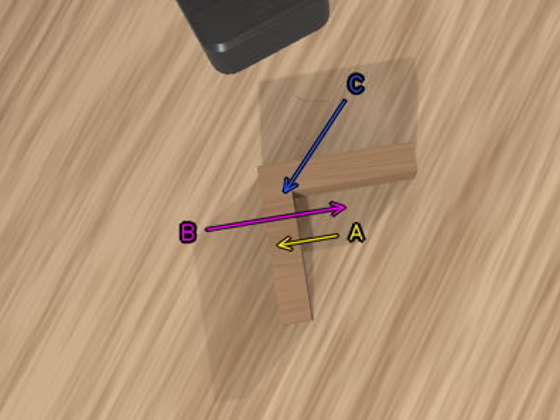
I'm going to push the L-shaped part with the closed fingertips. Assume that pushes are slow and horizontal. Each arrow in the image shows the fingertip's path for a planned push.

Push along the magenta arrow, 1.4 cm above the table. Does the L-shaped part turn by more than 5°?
No.
